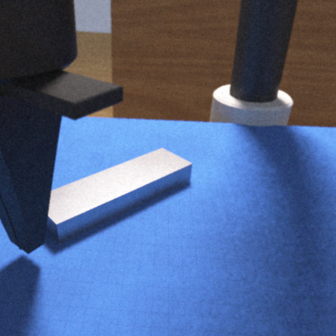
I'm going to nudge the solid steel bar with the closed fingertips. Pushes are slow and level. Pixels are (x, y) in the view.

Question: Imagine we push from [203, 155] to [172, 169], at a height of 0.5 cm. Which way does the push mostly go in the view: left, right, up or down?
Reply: left

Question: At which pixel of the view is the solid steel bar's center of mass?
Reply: [118, 188]

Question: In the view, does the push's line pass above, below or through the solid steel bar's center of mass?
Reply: Through it

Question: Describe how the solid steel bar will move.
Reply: It slides along with almost no turn.
